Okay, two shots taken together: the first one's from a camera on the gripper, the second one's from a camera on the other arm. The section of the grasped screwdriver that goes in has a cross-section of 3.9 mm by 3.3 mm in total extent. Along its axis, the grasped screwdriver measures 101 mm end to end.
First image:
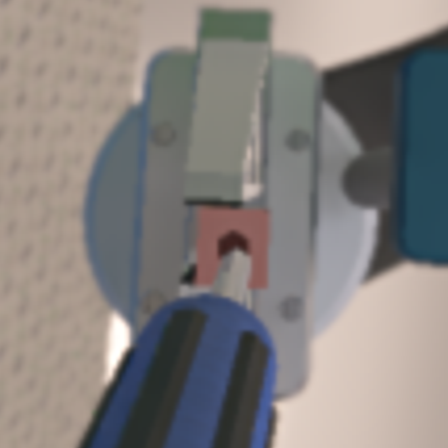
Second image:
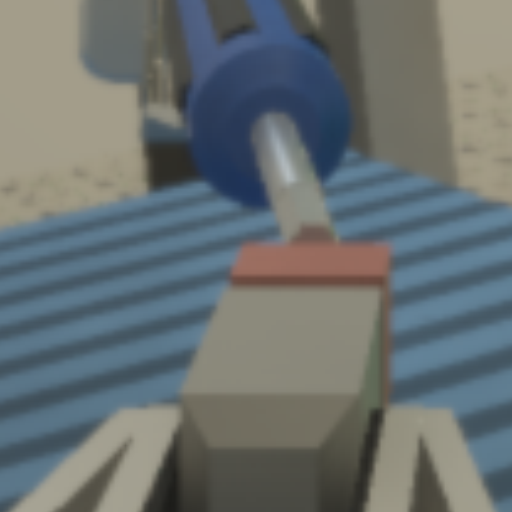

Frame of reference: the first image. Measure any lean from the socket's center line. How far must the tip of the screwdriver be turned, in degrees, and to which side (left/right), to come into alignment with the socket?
4 degrees, left

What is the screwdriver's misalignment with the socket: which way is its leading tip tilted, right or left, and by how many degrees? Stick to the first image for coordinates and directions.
Right, 4 degrees

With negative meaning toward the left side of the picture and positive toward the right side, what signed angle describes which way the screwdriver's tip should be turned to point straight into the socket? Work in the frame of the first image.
-4°

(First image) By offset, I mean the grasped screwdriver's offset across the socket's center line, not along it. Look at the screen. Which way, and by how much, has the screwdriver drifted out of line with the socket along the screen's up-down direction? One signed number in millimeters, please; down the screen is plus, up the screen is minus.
+1.5 mm

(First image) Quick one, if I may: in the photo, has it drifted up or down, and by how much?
Down, 1.5 mm

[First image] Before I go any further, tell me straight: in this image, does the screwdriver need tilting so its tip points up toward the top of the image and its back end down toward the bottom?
No
